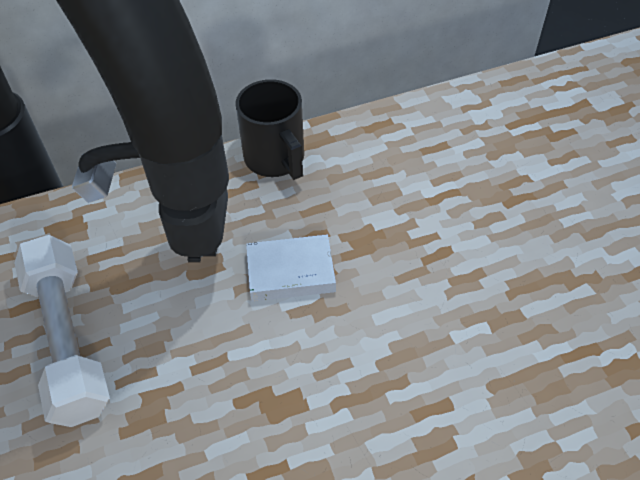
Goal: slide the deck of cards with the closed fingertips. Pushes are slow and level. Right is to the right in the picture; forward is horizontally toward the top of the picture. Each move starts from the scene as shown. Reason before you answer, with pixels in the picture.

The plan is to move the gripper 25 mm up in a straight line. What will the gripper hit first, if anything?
Path of the gripper's tip: (206, 250) to (203, 235)
Height above the table: 13 mm to 37 mm
Nothing is in the way.
Answer: Nothing

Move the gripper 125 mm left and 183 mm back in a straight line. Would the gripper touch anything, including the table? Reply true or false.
Path of the gripper's tip: (206, 250) to (41, 423)
Height above the table: 13 mm to 13 mm
After 138 mm, a finger hits the dumbbell at (80, 356).
Answer: true

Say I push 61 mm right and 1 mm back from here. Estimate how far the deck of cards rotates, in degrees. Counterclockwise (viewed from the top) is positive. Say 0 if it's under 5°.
Center of mass: (290, 267)
Path: (206, 250) to (266, 250)
Looking along the push, its line passes 18 mm left of the center of mass.
Pushing on the left turns it clockwise.
Answer: -15

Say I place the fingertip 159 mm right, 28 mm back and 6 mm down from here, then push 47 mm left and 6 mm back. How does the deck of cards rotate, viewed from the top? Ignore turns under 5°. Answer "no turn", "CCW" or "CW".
Center of mass: (290, 267)
Path: (364, 274) to (316, 280)
Looking along the push, its line passes 17 mm left of the center of mass.
Pushing on the left turns it clockwise.
Answer: CW

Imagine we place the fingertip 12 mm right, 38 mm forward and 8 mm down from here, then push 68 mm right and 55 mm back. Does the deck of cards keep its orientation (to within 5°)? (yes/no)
Center of mass: (290, 267)
Path: (223, 225) to (286, 268)
Looking along the push, its line passes 2 mm right of the center of mass.
The fingertip meets that side 44° from head-on, so it slides along it, and the force ends up right of the center of mass.
That turns it counterclockwise.
Answer: no

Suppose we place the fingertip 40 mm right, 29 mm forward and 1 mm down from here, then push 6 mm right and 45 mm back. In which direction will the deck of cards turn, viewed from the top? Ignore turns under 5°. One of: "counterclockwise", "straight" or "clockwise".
Center of mass: (290, 267)
Path: (248, 227) to (250, 262)
Looking along the push, its line passes 39 mm right of the center of mass.
Pushing on the right turns it counterclockwise.
Answer: counterclockwise

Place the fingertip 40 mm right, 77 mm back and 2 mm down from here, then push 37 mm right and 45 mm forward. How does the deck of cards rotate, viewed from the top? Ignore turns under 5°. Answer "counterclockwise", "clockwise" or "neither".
Center of mass: (290, 267)
Path: (241, 316) to (282, 276)
Looking along the push, its line passes 2 mm right of the center of mass.
The fingertip meets that side 46° from head-on, so it slides along it, and the force ends up left of the center of mass.
That turns it clockwise.
Answer: clockwise
